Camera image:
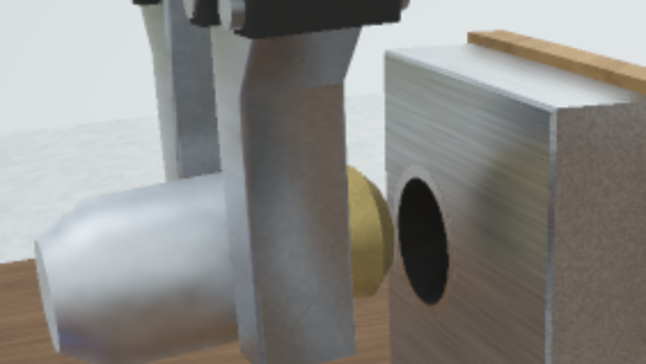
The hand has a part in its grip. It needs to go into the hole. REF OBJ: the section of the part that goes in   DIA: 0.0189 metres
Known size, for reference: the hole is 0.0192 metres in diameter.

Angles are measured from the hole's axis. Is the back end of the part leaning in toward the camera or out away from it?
toward

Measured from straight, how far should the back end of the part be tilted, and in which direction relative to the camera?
2°, away from the camera

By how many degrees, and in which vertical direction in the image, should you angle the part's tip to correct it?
3° down

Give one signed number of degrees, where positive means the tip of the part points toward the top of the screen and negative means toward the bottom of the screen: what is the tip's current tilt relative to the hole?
3

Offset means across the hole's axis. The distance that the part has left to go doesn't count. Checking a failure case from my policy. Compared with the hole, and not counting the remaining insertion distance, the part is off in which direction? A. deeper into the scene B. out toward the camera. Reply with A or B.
B

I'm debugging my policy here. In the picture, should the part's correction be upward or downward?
Downward

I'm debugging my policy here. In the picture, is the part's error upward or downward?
Upward

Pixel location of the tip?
(375, 227)

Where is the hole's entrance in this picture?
(422, 241)

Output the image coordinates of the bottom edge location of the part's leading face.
(383, 273)

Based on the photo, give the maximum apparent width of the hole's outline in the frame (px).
129

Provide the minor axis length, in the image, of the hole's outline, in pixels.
48

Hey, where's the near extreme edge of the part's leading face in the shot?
(392, 224)

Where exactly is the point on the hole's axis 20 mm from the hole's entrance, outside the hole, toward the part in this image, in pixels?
(293, 261)

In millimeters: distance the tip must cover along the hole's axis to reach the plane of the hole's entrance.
8.7 mm

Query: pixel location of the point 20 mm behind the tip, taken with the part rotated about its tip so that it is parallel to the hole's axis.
(239, 247)
